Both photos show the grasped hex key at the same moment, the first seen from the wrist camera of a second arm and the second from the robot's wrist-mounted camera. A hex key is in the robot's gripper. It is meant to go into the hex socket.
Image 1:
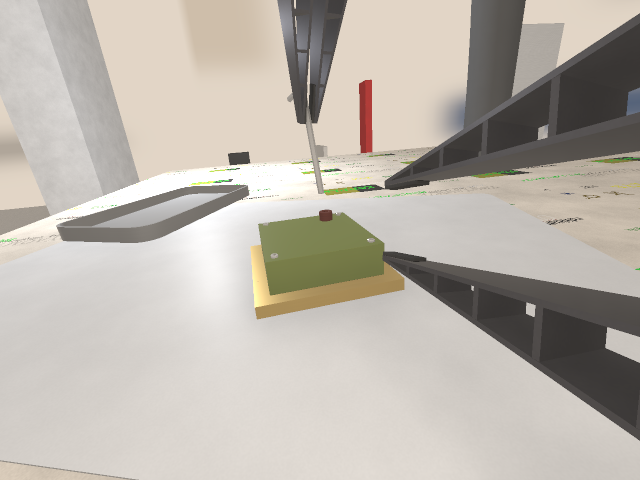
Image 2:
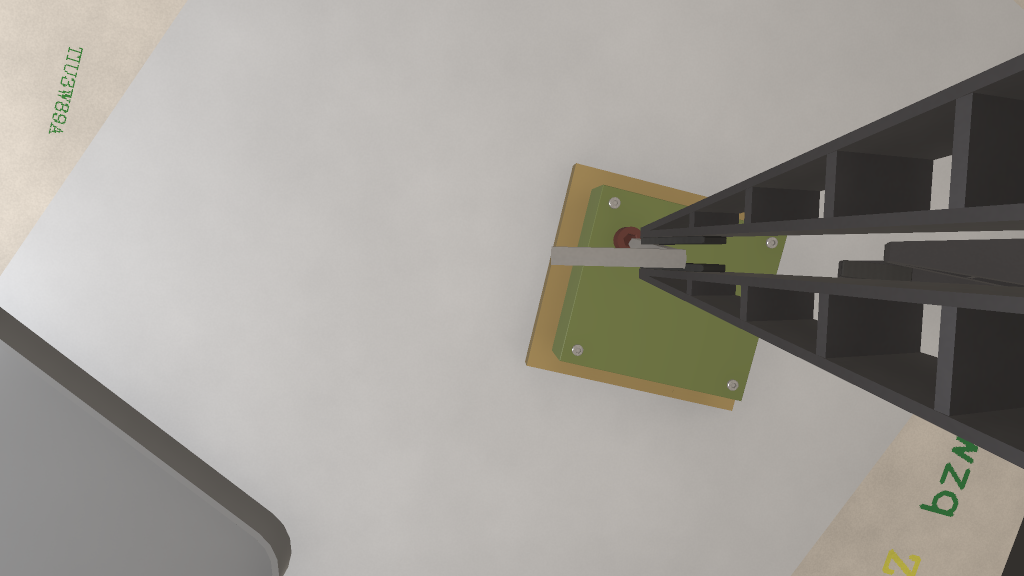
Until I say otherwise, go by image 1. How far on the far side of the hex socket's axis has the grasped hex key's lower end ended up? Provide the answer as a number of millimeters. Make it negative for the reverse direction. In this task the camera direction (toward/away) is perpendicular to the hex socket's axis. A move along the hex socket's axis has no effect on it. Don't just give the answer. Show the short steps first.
Image 1: tip at [321, 193], hex socket at [325, 211]
Image 2: tip at [634, 243], hex socket at [630, 240]
Let g be the gap along the axis, d the offset away from image 1's camera, and s the offset to the right in image 1
s ≈ -2.2 mm
In image 1 it looks 12.7 mm out along the axis: 0.97 g + 0.26 d = 12.7
In image 2 it looks 1.3 mm out along the axis: 0.28 g - 0.86 d + 0.43 s = 1.3
Solving: g = 12.7 mm, d = 1.5 mm
Answer: 1.5

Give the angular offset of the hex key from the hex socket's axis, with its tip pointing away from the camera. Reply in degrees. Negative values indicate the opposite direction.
-9

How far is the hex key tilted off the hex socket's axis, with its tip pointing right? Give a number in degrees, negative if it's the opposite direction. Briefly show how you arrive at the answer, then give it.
Tip at [321, 193]
50 mm back along its center line: [308, 120]
If it were straight, that would be at [316, 118]
The difference has a component of 8.4 px left
At about 1.49 px/mm, that's 8.4 / 1.49 = 5.6 mm
Its rear end leans asin(5.6 / 50) = 6° that way, so its tip points right
Answer: 6

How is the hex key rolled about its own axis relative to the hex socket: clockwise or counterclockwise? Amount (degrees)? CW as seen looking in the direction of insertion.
13° counterclockwise
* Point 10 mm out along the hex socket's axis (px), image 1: [324, 197]
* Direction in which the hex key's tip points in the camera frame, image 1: [0.18, 0.96, 0.21]
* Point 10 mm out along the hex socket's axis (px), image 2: [639, 240]
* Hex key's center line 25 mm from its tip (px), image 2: [644, 247]
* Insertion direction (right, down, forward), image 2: [-0.07, -0.09, 0.99]
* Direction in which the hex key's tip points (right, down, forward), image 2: [0.11, -0.13, 0.99]
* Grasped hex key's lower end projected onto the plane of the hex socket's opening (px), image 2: [624, 243]
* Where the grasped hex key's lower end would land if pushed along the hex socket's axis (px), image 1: [322, 210]

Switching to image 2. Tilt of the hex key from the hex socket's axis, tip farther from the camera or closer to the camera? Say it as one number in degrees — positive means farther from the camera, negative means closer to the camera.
10

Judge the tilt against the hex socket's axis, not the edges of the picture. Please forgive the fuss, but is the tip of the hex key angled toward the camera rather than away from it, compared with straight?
No
